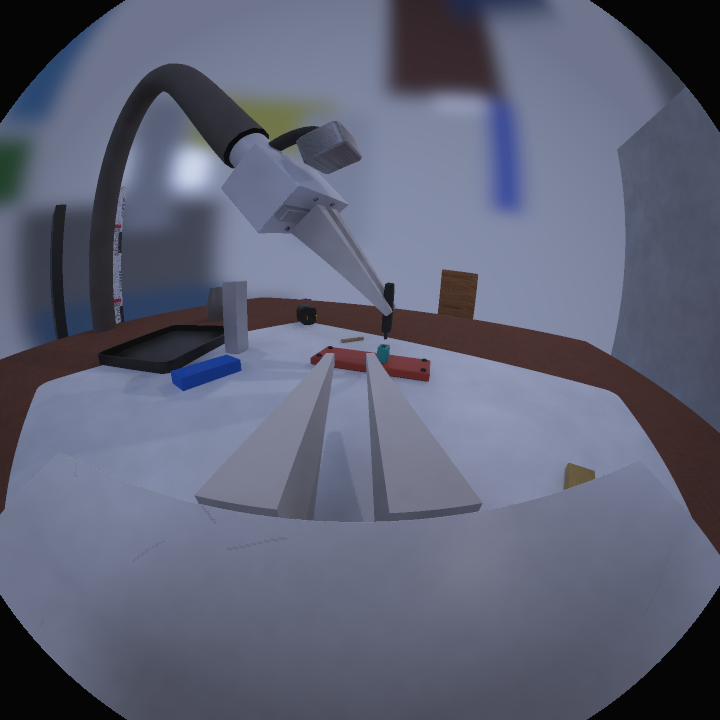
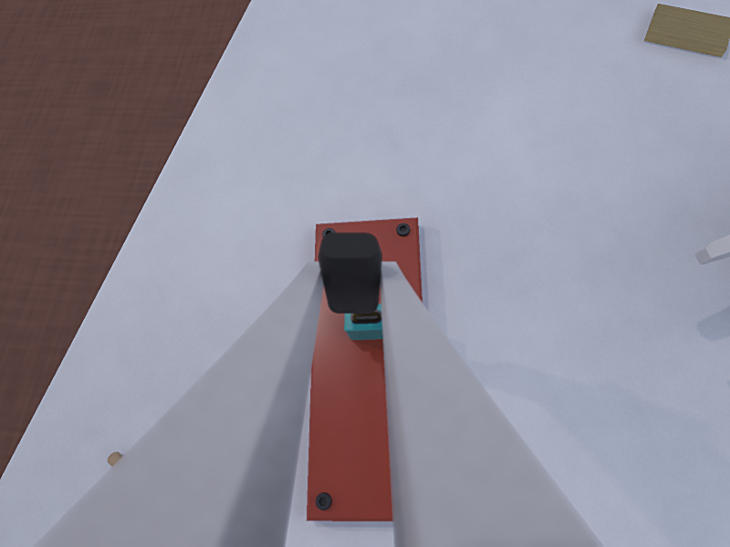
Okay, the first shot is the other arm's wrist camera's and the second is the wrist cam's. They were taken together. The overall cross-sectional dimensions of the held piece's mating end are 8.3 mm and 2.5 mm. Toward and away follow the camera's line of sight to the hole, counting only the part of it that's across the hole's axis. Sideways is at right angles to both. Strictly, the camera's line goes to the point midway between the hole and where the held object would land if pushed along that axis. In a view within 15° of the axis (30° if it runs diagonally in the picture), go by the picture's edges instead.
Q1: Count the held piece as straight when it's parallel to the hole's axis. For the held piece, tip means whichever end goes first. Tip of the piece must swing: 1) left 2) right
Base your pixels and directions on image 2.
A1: 2

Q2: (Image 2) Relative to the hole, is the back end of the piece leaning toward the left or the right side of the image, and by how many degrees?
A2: Toward the right side, 7 degrees

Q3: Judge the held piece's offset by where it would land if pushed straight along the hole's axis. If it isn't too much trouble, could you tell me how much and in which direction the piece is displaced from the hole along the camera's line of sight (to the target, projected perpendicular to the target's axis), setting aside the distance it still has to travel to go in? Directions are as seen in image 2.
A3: 1.7 mm away from the camera

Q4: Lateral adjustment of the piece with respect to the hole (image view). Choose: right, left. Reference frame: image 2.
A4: Right

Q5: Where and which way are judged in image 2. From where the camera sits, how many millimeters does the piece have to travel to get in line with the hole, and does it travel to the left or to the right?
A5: 2.6 mm, to the right

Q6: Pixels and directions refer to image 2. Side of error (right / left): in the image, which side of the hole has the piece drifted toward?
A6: Left
